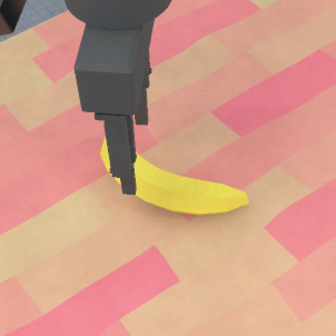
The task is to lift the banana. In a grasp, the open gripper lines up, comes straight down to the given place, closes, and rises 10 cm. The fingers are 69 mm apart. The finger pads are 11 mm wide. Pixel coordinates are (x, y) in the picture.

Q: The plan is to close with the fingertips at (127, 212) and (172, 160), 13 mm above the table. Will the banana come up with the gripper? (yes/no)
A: yes
